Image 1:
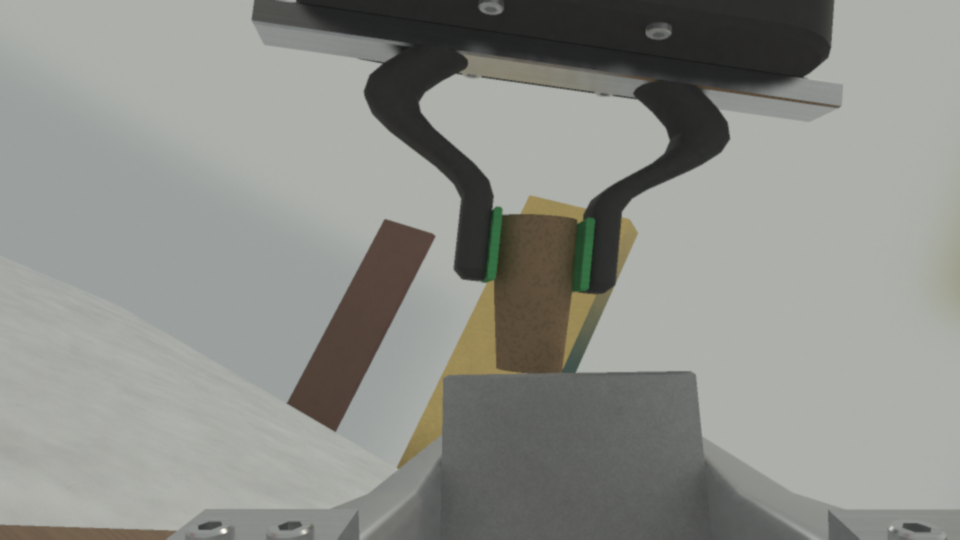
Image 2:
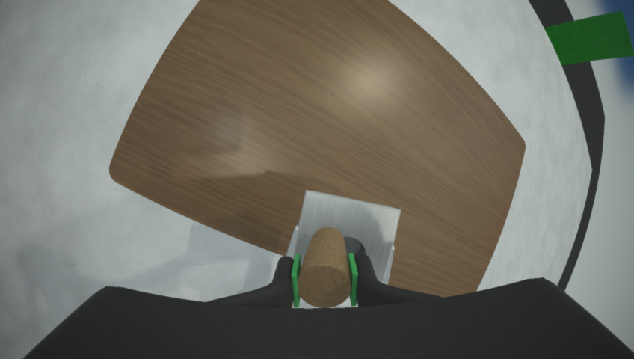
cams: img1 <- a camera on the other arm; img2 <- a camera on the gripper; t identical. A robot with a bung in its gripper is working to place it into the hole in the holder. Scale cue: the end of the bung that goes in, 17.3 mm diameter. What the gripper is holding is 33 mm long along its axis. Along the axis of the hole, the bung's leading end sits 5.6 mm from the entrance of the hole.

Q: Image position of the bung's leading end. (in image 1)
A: [528, 369]
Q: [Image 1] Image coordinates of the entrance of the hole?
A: [576, 390]
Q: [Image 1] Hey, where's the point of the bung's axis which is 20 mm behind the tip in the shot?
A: [533, 279]
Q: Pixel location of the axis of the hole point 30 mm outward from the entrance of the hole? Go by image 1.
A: [570, 256]
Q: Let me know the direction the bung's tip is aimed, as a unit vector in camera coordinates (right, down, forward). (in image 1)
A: [-0.05, 1.00, -0.03]
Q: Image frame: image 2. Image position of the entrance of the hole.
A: [346, 255]
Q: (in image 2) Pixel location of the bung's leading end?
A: [327, 242]
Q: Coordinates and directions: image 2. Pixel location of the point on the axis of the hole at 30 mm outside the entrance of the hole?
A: [348, 274]
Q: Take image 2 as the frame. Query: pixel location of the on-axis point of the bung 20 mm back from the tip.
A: [325, 266]
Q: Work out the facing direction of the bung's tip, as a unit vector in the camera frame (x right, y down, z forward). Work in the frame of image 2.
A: [0.07, -0.25, 0.97]
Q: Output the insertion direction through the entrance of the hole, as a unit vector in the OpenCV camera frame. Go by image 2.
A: [0.10, 0.05, 0.99]
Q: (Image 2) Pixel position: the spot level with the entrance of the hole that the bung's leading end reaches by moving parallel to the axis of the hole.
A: [328, 239]
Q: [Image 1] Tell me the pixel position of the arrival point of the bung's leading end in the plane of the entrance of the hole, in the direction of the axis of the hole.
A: [529, 395]
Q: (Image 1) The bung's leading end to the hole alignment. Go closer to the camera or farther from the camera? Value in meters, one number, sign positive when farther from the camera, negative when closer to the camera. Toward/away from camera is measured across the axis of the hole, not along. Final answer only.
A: -0.0054
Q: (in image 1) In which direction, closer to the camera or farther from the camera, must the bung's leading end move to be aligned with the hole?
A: closer
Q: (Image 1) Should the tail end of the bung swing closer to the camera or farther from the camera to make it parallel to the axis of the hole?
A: farther
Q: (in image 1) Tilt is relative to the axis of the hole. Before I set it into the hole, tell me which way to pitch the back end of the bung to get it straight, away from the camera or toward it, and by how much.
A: Away from the camera by 16.7°
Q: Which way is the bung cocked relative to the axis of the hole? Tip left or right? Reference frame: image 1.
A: left
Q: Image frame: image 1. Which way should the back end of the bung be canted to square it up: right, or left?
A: It should be canted left.
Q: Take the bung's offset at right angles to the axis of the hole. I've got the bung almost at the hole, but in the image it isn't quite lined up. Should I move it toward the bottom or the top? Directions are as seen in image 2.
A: bottom
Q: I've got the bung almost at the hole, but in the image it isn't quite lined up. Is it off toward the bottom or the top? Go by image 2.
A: top
